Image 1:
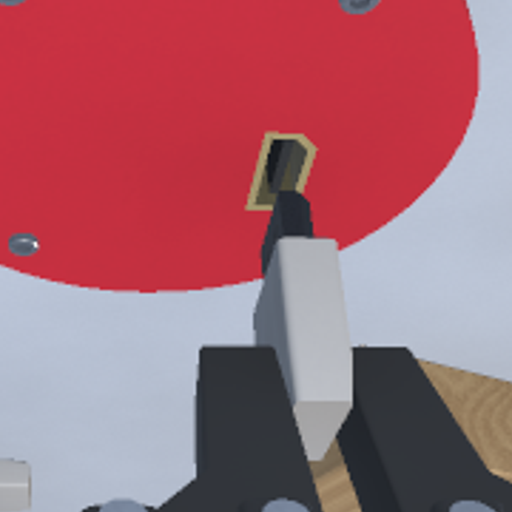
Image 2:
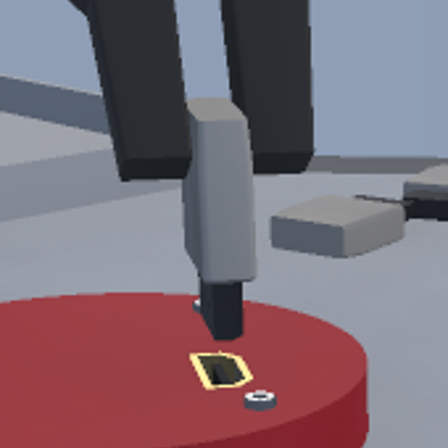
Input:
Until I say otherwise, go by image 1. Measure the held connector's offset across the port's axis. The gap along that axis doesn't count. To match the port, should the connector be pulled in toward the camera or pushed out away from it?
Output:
Pulled in
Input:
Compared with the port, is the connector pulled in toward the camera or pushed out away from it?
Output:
Pushed out
